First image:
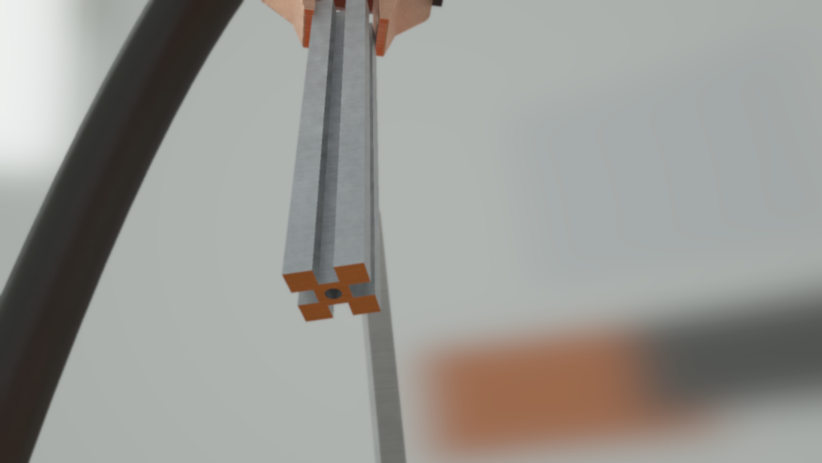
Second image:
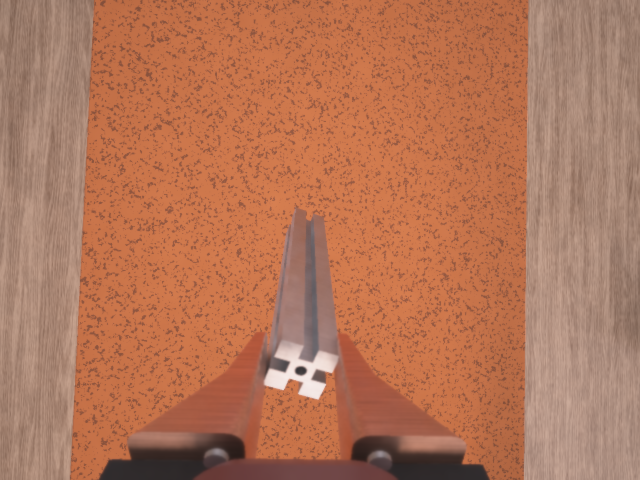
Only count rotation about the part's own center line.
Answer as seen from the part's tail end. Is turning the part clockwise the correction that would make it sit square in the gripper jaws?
No

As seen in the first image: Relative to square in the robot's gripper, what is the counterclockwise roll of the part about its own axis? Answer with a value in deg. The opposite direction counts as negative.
19

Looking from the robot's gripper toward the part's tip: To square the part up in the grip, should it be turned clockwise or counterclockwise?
Counterclockwise
